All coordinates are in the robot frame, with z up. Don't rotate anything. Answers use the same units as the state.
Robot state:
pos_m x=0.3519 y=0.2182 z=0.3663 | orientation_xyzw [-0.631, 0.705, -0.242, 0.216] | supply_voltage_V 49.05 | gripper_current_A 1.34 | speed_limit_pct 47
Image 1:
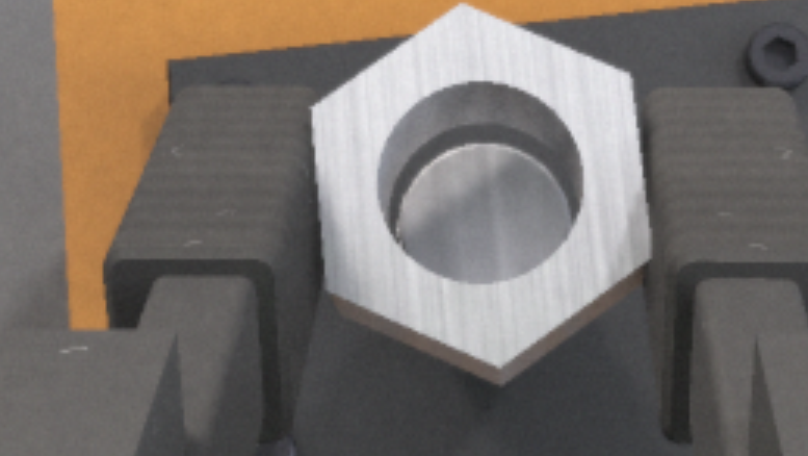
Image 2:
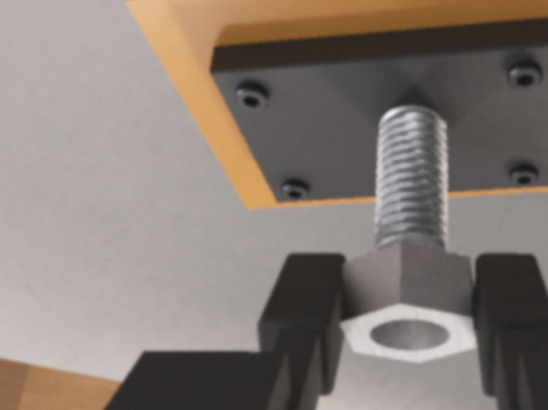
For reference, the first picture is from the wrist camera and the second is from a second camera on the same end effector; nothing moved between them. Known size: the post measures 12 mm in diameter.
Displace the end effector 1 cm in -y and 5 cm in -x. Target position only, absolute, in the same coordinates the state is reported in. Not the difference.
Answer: x=0.3019 y=0.2082 z=0.3663
